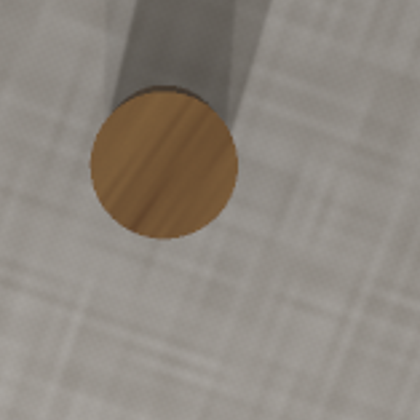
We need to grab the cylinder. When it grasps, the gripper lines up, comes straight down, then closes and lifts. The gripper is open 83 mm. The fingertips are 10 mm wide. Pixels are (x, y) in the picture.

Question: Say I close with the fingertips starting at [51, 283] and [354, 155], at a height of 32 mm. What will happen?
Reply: It slips out as the fingers close.
